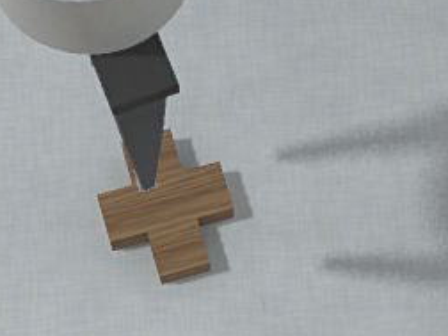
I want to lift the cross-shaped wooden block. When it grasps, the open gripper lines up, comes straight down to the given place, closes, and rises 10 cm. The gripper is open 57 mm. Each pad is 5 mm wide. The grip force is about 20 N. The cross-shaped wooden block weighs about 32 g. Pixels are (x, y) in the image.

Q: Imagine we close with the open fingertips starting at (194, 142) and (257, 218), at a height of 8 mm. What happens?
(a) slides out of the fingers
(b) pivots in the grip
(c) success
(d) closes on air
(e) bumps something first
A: a
